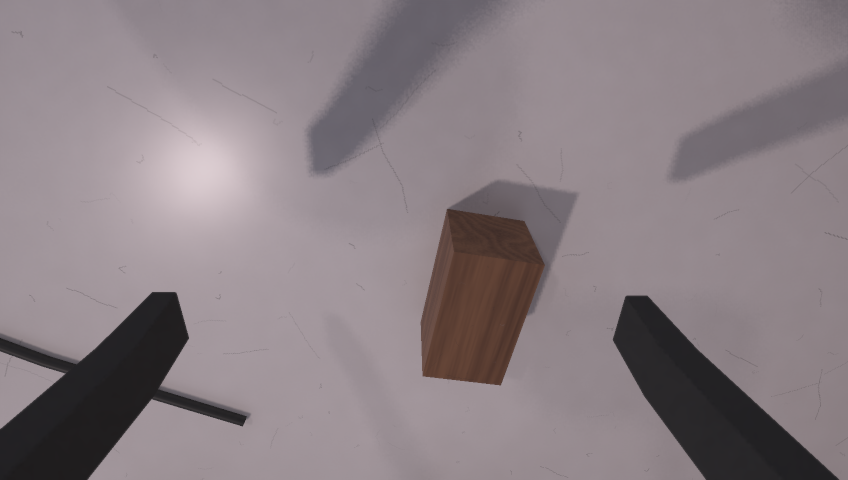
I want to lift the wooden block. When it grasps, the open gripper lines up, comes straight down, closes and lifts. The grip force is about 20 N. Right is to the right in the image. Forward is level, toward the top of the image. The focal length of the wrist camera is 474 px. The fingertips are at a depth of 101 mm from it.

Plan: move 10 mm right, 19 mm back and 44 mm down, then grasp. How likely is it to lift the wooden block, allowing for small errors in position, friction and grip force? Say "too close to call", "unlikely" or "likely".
likely

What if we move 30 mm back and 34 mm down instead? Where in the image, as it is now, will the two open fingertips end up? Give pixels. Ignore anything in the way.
(254, 322) and (557, 324)

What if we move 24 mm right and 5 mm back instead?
(299, 334) and (718, 335)

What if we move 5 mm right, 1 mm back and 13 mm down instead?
(226, 285) and (616, 288)
